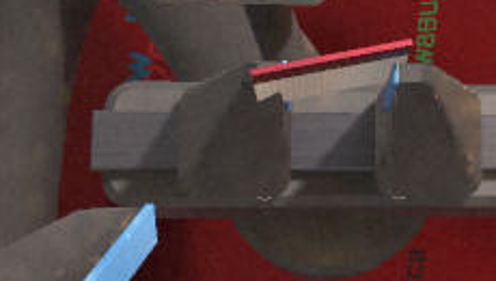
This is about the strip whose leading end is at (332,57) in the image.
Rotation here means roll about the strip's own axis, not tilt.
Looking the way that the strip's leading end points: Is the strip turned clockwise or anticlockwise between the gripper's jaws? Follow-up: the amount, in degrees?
12 deg clockwise
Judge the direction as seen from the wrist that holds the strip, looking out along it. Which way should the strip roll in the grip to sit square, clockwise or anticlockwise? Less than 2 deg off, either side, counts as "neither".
anticlockwise
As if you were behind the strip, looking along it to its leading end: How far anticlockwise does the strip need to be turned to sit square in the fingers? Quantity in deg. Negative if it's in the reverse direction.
12
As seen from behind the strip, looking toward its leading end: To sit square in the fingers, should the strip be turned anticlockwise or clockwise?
anticlockwise
